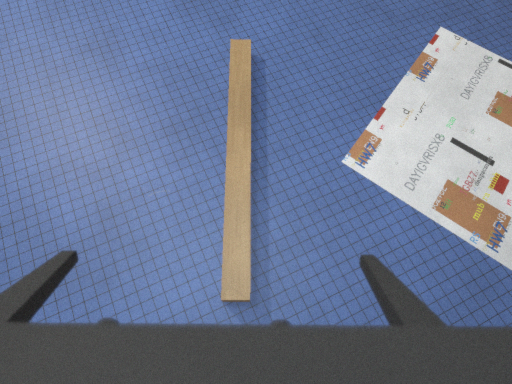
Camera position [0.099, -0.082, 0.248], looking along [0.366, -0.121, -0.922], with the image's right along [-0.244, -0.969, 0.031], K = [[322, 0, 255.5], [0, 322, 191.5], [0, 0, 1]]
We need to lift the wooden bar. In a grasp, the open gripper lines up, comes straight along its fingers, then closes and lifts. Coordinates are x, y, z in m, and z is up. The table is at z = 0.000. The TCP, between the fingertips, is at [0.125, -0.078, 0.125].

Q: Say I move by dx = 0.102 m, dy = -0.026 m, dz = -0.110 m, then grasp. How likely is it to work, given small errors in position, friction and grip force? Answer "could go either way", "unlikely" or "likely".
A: could go either way
